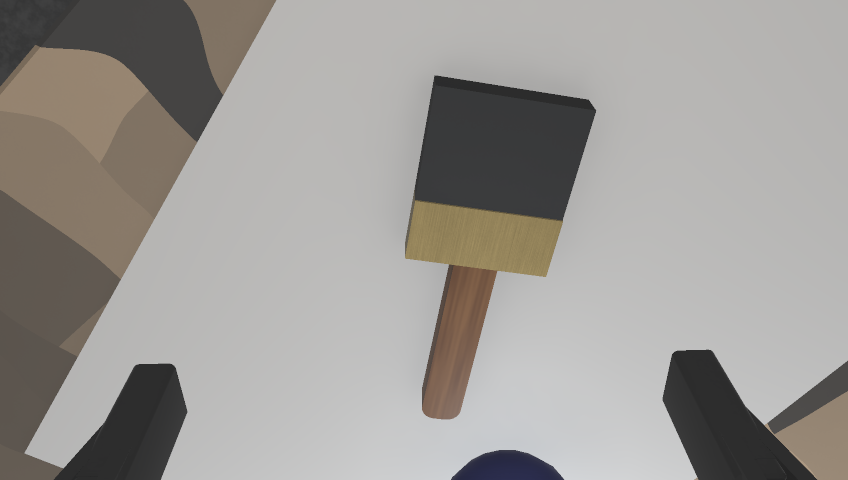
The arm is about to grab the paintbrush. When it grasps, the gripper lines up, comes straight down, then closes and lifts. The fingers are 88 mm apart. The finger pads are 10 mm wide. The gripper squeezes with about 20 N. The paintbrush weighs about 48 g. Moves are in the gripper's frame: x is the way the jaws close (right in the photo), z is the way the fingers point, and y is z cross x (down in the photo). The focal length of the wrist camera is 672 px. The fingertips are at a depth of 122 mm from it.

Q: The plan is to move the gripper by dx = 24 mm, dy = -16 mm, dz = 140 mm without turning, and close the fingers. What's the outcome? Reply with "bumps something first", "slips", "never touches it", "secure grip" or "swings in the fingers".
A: slips

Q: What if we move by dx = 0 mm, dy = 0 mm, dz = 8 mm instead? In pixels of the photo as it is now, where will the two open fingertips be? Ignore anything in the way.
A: (194, 358) and (652, 347)

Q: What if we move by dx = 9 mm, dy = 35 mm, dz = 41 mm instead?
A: (291, 378) and (629, 369)

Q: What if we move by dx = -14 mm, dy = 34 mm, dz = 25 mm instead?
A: (184, 423) and (552, 414)

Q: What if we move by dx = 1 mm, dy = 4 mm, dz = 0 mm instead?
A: (190, 406) and (665, 393)

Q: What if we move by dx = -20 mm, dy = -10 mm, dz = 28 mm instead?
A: (117, 262) and (534, 252)

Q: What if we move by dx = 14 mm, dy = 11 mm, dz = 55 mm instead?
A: (306, 269) and (643, 261)

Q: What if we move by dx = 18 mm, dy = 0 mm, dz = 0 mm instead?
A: (281, 385) and (764, 373)
